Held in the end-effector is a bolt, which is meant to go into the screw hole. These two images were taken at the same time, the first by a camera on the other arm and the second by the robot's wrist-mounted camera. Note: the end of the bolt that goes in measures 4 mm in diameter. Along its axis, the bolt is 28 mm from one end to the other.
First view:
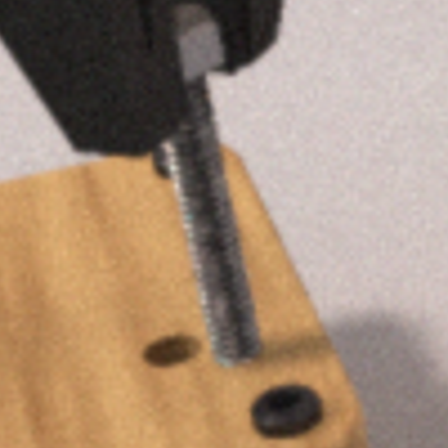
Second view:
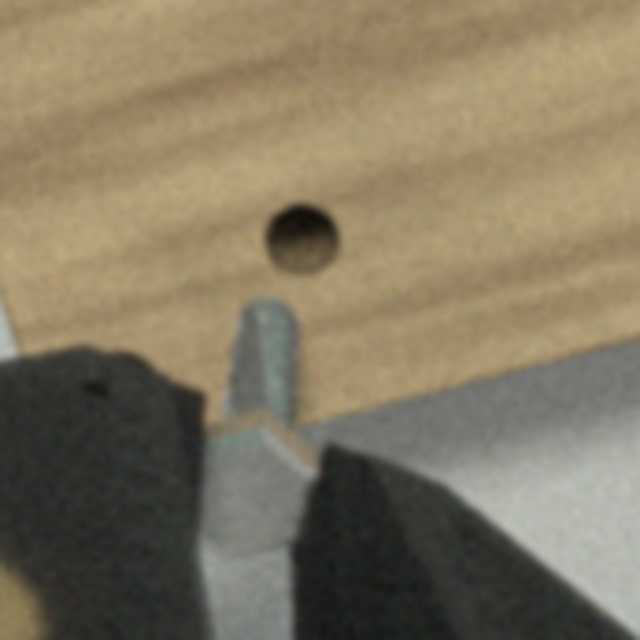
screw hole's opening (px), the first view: (172, 350)
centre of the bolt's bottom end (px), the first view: (238, 352)
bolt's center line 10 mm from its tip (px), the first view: (214, 242)
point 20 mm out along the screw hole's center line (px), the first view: (124, 121)
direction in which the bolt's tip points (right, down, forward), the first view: [0.08, 0.86, 0.50]
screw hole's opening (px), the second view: (302, 240)
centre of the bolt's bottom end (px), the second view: (268, 326)
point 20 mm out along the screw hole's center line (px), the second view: (304, 347)
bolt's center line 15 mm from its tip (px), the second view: (258, 408)
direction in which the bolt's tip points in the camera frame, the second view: [0.05, -0.31, 0.95]
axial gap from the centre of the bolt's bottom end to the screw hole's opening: 0 mm
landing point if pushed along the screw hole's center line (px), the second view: (268, 324)
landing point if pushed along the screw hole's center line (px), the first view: (238, 357)
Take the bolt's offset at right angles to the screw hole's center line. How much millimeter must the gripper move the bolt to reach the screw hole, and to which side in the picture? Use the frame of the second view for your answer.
2 mm to the right
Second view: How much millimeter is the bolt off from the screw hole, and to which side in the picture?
2 mm to the left
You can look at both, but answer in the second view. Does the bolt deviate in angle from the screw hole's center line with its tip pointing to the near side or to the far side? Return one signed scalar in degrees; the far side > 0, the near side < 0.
1.0
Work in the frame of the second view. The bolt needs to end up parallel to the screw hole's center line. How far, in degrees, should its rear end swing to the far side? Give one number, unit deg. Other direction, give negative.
1.0
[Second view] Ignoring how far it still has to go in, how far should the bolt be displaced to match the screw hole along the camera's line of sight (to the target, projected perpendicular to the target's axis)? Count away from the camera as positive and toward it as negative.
-5 mm
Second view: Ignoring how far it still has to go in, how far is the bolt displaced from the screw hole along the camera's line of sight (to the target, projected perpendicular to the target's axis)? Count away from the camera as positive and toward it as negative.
+5 mm
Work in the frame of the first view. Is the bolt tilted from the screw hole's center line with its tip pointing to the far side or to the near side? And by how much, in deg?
1.4° to the far side
